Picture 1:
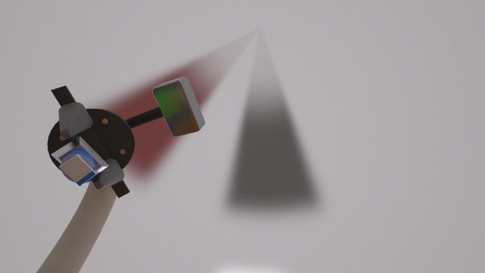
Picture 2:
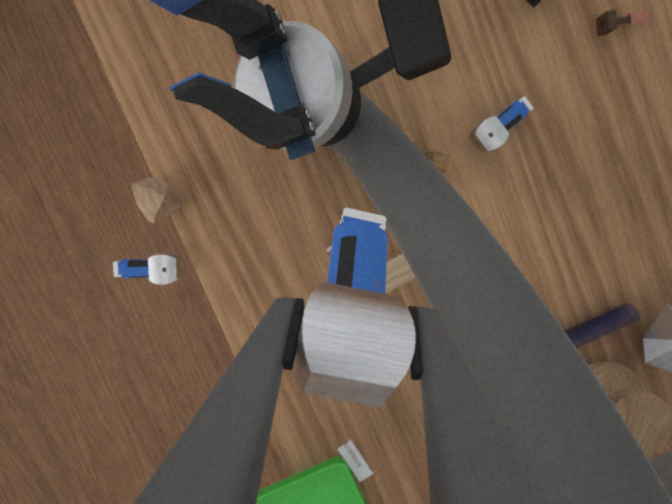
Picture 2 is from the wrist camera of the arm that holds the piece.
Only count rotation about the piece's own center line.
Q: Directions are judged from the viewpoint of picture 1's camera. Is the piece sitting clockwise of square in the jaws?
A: No
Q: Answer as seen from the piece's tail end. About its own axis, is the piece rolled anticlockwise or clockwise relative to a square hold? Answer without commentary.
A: Clockwise
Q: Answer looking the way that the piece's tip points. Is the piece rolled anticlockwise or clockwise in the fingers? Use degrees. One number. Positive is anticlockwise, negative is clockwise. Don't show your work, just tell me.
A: -11
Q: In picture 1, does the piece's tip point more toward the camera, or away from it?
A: Toward
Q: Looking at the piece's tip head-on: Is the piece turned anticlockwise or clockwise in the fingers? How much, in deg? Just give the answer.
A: 11 degrees anticlockwise
